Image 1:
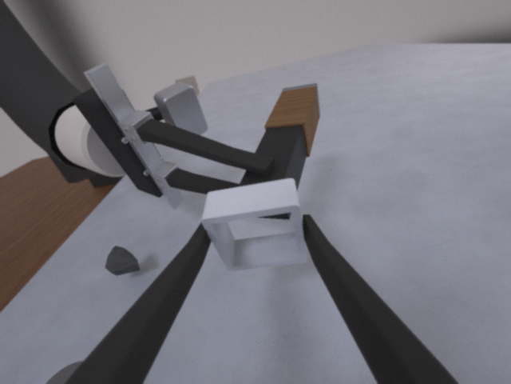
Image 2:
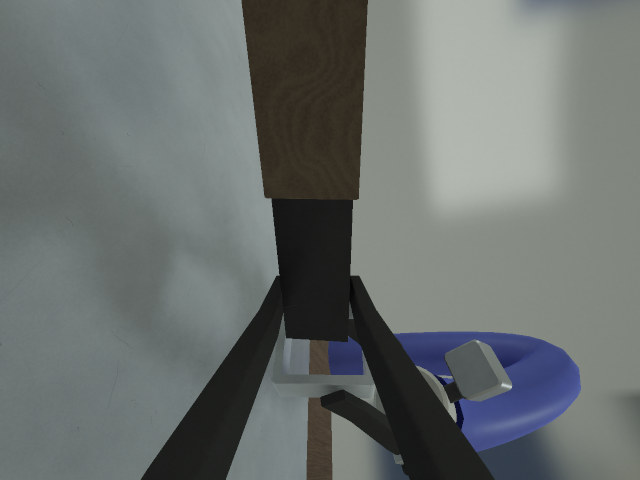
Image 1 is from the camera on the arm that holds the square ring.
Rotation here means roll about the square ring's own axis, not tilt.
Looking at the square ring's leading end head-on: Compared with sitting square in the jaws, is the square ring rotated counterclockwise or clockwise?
Clockwise
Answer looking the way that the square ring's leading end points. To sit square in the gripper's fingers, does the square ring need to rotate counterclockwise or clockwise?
Clockwise
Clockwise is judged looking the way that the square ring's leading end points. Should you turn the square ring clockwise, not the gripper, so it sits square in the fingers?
Yes
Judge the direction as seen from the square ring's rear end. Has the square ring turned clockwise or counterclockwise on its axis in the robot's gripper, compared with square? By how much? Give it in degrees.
12° counterclockwise
